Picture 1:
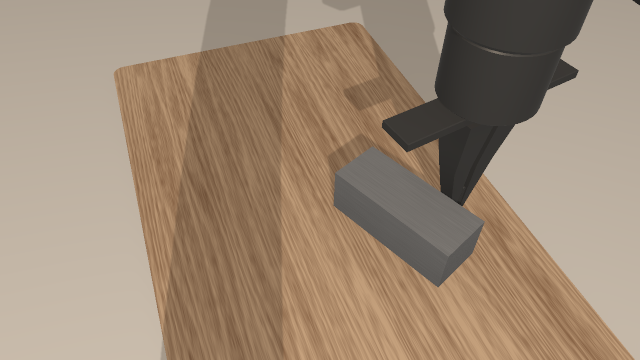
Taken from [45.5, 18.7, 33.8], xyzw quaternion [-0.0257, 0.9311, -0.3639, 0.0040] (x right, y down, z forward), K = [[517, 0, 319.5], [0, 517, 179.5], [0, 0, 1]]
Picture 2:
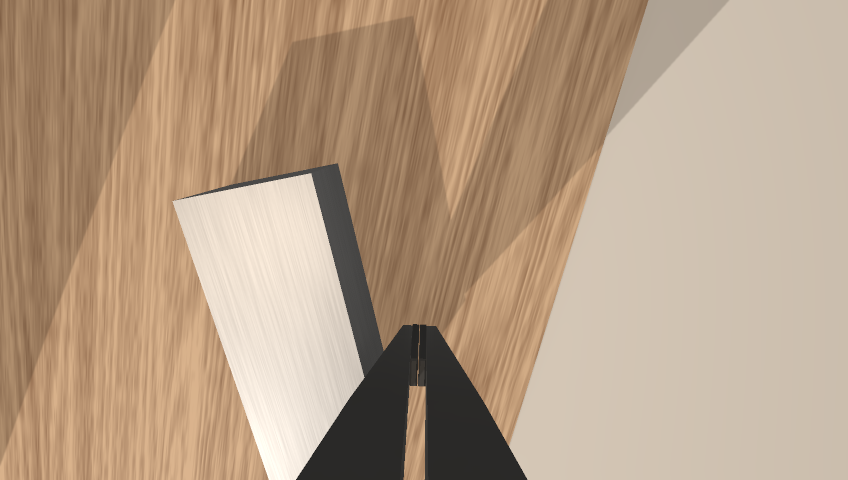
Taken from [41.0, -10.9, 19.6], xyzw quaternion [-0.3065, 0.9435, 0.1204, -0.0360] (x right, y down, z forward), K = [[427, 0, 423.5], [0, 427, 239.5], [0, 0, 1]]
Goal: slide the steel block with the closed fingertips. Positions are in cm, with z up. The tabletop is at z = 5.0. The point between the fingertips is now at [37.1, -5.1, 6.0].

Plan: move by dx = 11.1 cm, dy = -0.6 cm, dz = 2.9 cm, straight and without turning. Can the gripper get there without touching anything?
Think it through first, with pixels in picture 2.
Path of the gripper's tip: [419, 335] to [62, 128]
Height above the table: 1.0 cm to 3.9 cm
After 0.7 cm, a finger hits the steel block at [363, 378].
Answer: No
